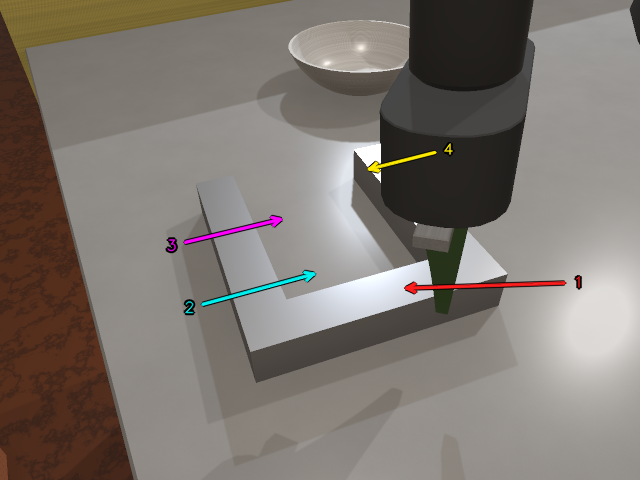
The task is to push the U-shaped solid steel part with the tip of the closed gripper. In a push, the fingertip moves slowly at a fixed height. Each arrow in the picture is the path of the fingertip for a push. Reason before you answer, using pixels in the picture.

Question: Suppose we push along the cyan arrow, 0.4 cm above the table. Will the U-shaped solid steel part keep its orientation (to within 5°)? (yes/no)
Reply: Center of mass: (342, 253)
Path: (202, 304) to (313, 274)
Looking along the push, its line passes 0.2 cm right of the center of mass.
That leaves almost no lever to turn it.
Answer: yes
